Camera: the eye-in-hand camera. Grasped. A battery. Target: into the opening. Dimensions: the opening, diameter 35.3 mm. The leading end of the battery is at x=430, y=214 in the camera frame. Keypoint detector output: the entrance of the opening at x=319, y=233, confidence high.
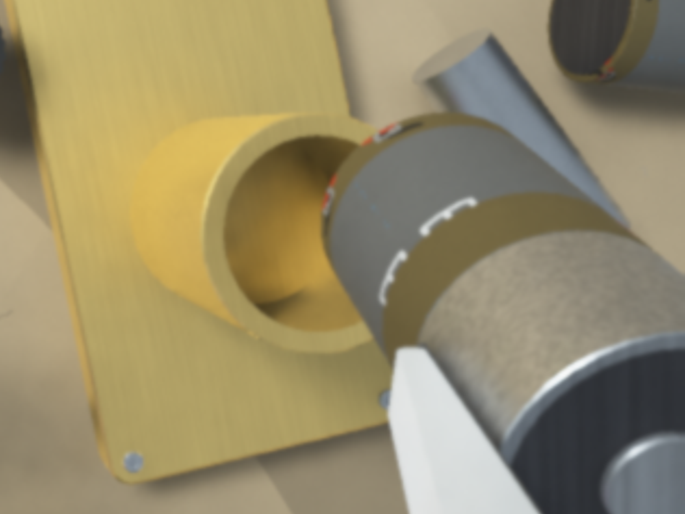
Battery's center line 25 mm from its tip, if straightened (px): x=525, y=228
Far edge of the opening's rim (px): x=412, y=250
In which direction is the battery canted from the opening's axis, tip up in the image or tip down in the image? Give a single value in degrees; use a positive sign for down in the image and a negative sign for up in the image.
-21.8
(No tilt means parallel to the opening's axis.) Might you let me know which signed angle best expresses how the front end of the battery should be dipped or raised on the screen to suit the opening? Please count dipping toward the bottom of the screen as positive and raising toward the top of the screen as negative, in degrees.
+21.8°
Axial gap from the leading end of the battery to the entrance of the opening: 33.5 mm
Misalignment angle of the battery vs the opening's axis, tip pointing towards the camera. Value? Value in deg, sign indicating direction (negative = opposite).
-1.4
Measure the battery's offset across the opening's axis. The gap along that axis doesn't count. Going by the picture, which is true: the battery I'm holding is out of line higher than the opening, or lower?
higher
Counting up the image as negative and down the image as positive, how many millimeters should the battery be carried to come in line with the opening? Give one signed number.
+6.2 mm
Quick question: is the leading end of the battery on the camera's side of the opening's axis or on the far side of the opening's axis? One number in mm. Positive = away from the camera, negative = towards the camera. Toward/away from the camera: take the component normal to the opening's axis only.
2.7
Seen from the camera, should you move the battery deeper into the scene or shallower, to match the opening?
Shallower
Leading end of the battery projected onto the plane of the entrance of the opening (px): x=339, y=201
